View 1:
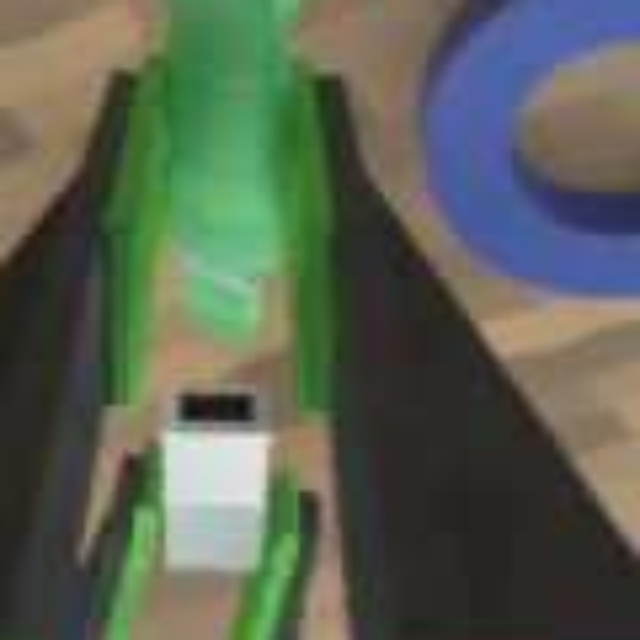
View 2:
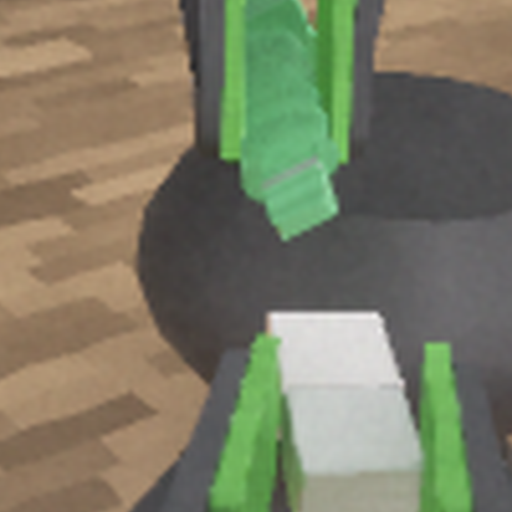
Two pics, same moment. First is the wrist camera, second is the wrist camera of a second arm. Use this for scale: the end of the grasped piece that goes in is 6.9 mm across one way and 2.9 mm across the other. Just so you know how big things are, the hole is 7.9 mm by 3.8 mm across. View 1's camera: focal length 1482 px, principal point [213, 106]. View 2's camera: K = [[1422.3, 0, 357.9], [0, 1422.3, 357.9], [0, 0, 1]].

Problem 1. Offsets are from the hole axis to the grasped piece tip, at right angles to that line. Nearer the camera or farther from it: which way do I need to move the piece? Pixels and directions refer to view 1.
Farther from it.

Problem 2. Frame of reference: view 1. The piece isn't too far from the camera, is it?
No, it isn't.

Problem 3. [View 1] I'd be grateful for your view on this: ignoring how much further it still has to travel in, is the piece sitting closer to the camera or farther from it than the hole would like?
closer

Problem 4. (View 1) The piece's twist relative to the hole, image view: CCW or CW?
CW

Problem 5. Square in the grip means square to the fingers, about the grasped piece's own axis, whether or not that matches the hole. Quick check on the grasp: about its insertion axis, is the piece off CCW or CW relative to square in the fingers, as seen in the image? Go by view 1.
CW
